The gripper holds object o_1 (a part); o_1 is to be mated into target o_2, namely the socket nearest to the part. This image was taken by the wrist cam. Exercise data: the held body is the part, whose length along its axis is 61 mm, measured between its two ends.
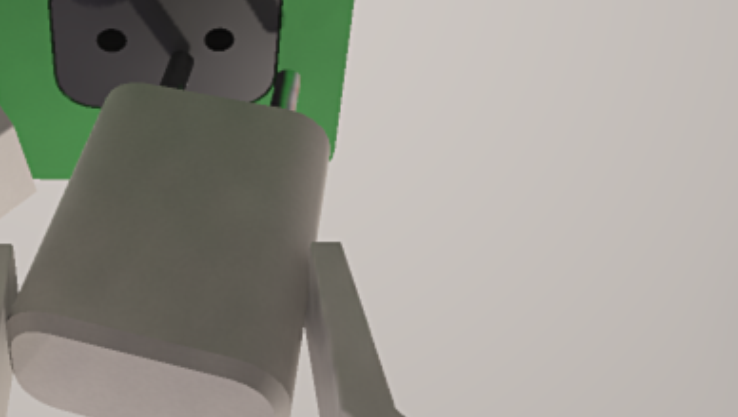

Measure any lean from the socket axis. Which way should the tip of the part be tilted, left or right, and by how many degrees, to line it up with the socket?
Left, 15 degrees
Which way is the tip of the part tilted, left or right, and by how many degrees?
Right, 15 degrees
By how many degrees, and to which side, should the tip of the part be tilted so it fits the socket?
15° to the left
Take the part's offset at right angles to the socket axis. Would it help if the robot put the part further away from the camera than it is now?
No
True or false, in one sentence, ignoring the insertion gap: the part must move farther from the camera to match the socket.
False, it must not move farther from the camera.
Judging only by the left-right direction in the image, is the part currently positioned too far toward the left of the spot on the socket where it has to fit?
No
